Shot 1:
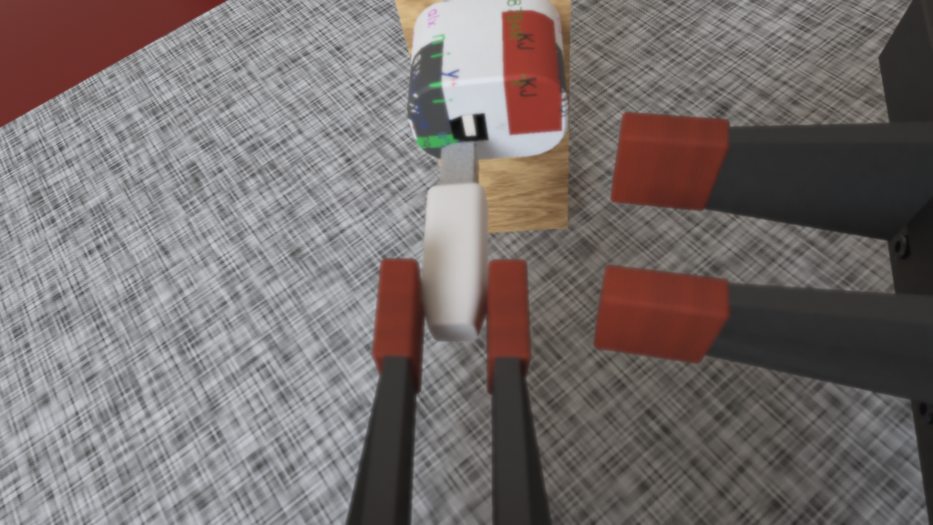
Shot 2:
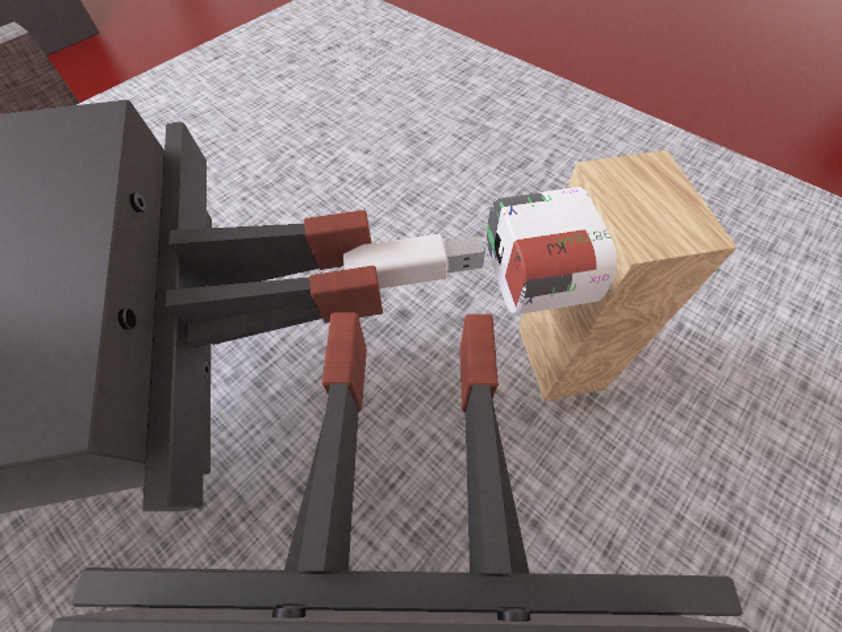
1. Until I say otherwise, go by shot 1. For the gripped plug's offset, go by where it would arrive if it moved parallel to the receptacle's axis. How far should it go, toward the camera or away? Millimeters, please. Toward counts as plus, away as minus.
+3.5 mm
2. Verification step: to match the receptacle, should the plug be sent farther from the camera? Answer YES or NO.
NO
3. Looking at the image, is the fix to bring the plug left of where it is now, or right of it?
The fix is to bring it right.
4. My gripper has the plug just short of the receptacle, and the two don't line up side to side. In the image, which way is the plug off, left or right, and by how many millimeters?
Left, 1.8 mm
